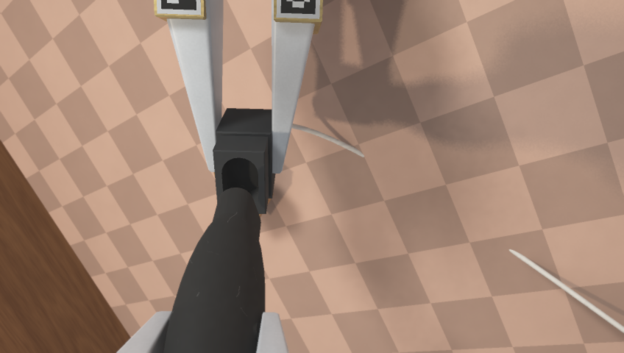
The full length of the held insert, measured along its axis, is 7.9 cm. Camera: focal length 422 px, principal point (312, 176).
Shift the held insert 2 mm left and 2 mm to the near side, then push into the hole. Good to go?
Not yet. Tilt the held insert's tail end 2.7° to the near side, pivoting on its tip. Roll it 14.9° clockwise, as seen from its tail end. Then make that move, and guide it straight in.

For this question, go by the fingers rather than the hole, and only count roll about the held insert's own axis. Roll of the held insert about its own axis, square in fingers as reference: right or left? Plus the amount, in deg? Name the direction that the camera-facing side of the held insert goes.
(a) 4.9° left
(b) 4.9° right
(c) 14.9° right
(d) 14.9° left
d
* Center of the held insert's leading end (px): (240, 210)
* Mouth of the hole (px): (240, 183)
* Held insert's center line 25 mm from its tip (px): (231, 259)
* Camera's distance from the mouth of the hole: 16.2 cm
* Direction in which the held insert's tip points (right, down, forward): [-0.04, -0.52, 0.85]
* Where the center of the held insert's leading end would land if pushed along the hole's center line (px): (245, 190)
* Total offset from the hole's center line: 3 mm
